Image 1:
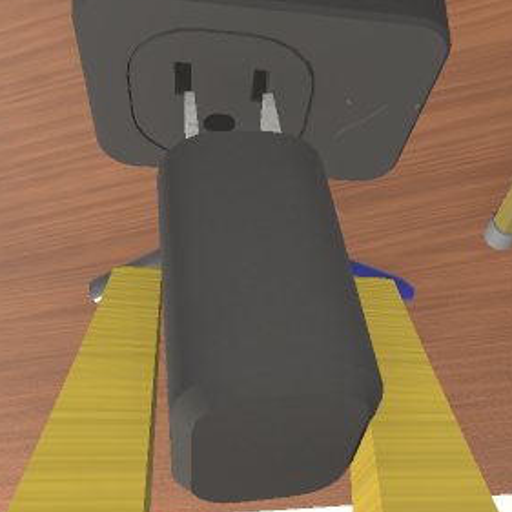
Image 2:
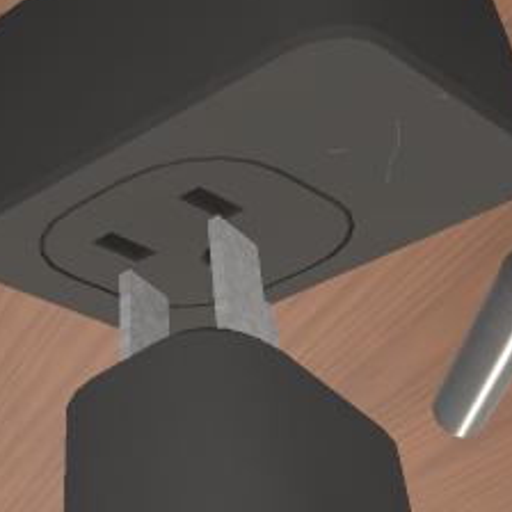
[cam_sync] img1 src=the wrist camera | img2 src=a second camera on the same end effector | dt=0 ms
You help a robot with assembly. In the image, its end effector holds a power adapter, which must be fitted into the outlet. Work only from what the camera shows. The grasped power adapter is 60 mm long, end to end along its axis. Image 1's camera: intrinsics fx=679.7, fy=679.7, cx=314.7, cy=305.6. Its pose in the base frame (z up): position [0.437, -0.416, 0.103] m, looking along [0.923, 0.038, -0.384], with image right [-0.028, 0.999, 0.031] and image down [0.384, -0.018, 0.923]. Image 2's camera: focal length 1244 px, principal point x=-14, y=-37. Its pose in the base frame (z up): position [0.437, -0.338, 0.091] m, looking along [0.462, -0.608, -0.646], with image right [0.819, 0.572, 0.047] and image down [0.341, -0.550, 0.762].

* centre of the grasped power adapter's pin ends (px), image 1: x=226, y=133
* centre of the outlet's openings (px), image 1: x=221, y=103
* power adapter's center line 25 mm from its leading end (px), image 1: x=242, y=239
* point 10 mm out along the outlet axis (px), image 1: x=220, y=152
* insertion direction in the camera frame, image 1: [-0.03, -0.92, 0.38]
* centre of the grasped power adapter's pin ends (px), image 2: x=217, y=281
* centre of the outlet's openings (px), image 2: x=196, y=239
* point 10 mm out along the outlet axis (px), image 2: x=210, y=323
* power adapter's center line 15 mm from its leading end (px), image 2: x=228, y=398
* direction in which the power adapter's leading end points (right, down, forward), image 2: [0.08, -0.57, 0.82]
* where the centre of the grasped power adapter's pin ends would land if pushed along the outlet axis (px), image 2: x=210, y=239
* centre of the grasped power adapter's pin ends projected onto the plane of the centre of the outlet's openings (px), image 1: x=227, y=108
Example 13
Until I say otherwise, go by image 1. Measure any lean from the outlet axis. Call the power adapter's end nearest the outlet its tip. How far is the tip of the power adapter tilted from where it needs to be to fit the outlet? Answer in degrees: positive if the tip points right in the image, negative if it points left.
-6°
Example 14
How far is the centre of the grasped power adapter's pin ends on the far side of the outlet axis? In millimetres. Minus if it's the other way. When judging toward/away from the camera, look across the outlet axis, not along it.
1.3
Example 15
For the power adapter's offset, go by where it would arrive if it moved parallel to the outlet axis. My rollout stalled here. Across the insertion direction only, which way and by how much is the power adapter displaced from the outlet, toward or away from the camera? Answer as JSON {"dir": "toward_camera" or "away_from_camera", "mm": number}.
{"dir": "away_from_camera", "mm": 1.3}
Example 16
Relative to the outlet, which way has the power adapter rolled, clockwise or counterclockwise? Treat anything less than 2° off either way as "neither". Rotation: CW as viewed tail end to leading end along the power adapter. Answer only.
neither
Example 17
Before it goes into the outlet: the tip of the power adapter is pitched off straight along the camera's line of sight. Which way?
Away from the lens
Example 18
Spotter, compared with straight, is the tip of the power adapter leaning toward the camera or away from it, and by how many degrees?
Away from the camera, 15°
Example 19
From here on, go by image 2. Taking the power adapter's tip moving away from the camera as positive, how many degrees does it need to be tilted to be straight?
-16°
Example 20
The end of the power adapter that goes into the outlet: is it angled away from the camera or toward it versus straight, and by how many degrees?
Away from the camera, 16°
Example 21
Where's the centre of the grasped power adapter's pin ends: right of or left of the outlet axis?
right
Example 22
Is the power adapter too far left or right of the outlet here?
right
